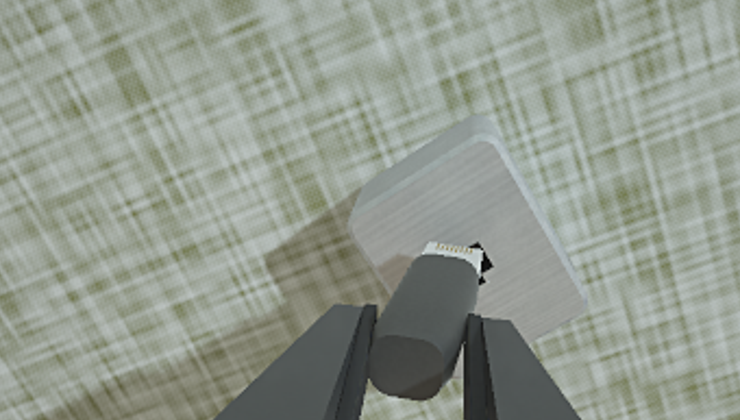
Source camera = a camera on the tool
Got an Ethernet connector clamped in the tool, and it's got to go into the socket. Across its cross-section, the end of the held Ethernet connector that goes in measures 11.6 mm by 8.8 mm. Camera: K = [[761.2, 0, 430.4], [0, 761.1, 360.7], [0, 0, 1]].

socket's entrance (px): [463, 267]
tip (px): [454, 260]
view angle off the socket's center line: 19 degrees
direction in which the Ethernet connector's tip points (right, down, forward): [0.18, -0.45, 0.87]
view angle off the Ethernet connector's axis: 21 degrees
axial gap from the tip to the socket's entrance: 8.4 mm
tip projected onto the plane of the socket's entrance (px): [453, 248]
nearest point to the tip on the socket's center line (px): [464, 280]
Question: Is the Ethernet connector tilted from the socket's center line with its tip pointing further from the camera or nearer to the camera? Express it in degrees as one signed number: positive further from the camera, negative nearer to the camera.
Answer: -1
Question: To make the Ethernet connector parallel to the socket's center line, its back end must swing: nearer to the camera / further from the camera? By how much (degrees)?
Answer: 1 degree nearer
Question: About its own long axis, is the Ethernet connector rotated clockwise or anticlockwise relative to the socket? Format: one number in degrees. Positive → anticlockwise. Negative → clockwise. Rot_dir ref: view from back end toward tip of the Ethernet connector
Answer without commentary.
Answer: -38
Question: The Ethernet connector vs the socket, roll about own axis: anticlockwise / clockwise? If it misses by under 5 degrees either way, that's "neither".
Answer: clockwise
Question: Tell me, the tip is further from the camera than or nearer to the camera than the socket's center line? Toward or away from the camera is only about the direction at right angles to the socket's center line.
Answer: nearer
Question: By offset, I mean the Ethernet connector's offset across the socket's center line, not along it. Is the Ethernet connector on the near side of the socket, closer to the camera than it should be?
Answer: Yes
